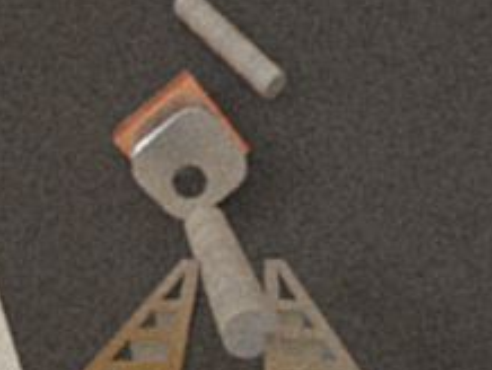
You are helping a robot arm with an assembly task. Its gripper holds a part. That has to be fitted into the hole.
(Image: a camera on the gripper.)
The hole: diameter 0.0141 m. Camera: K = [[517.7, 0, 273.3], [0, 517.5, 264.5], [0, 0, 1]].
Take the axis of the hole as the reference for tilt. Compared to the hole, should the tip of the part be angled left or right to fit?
Right.
